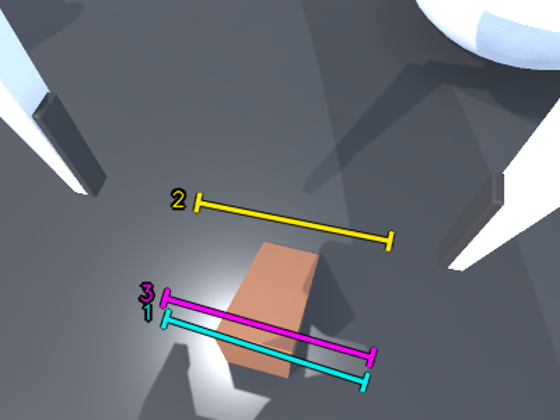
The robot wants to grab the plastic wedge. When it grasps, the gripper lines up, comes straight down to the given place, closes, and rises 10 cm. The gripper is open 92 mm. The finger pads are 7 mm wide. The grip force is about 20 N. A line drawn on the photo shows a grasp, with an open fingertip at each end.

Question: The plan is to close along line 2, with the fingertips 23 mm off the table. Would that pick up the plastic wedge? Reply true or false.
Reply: false
